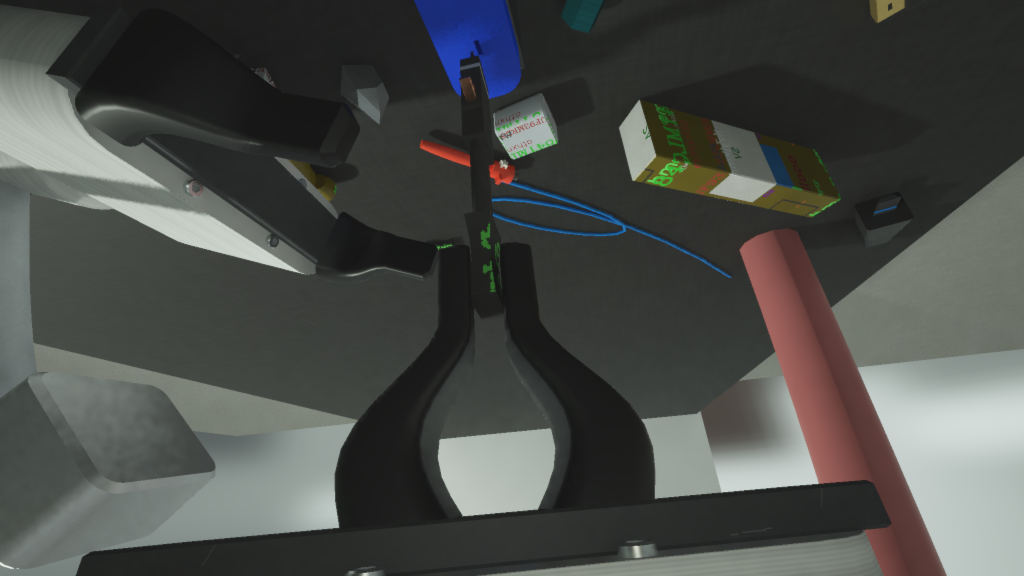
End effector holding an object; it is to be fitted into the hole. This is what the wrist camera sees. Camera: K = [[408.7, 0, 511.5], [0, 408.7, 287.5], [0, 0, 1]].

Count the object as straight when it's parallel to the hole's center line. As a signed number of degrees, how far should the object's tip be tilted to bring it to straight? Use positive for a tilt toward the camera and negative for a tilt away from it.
+2°
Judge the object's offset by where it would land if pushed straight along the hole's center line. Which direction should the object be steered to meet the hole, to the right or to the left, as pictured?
It should be steered to the right.
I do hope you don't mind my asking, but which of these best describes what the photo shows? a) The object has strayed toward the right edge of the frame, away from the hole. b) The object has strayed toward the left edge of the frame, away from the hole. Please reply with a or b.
b
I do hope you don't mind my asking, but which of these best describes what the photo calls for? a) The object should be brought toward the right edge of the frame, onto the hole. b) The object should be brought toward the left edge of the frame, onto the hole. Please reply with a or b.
a
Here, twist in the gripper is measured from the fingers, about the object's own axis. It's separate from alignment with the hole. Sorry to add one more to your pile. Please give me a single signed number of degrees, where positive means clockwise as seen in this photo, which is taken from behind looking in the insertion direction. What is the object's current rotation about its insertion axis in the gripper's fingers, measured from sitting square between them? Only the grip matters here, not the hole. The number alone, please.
-12
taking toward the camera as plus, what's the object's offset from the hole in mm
-2 mm
